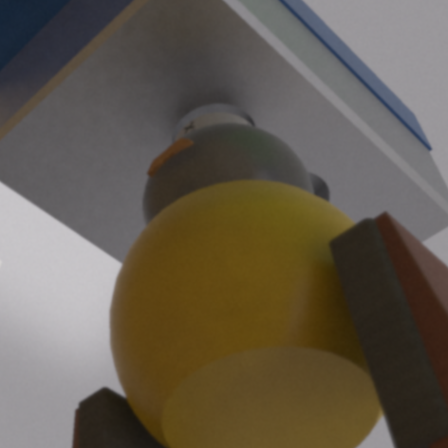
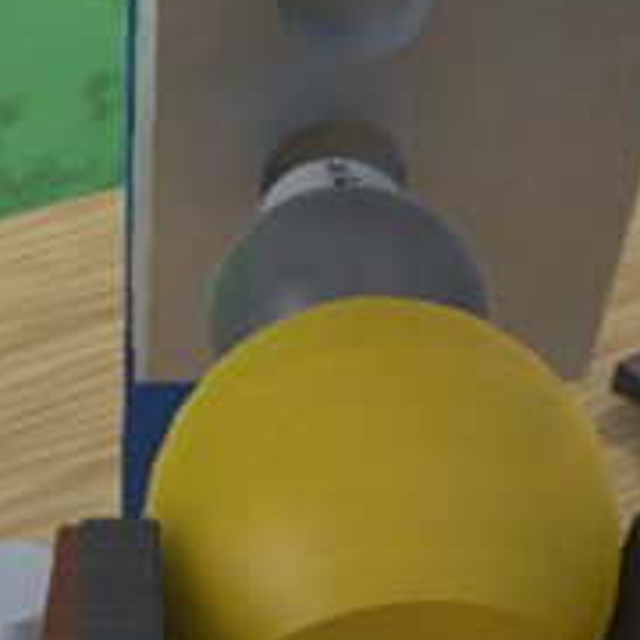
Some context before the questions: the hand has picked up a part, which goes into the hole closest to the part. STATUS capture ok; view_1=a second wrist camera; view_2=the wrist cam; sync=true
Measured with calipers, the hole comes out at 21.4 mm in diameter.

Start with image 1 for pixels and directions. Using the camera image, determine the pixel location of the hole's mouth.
(214, 139)

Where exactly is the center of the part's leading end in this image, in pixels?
(215, 147)

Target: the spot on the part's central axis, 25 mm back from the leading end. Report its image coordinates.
(228, 211)

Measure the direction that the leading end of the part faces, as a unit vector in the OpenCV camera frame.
[0.01, -0.64, 0.77]

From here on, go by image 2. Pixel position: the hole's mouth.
(334, 180)

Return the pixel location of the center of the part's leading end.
(331, 216)

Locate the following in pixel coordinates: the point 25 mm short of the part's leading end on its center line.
(350, 335)

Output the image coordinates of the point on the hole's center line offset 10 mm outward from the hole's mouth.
(343, 221)

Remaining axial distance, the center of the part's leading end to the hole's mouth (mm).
6.1 mm

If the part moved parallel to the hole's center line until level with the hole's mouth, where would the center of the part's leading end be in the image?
(326, 191)

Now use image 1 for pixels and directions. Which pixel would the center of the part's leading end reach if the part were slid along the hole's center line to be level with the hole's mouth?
(212, 132)

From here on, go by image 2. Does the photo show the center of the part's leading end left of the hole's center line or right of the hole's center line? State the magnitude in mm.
1.5 mm left

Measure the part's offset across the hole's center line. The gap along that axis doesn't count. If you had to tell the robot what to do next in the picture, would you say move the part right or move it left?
I'd say move it right.

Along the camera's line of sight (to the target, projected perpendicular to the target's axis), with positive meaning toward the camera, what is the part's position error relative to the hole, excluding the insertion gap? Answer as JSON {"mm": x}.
{"mm": -1.5}

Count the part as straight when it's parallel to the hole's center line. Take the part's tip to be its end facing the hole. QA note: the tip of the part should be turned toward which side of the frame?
Left

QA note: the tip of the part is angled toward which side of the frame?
Right

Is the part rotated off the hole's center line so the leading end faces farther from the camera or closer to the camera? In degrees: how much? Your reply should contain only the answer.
2° closer

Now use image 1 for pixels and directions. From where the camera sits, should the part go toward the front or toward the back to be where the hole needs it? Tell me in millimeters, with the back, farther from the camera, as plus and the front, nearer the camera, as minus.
+2.2 mm

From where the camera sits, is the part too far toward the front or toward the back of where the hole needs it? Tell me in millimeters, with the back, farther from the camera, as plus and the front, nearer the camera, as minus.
-2.2 mm

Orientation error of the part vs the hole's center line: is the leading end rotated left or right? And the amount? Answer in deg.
0°
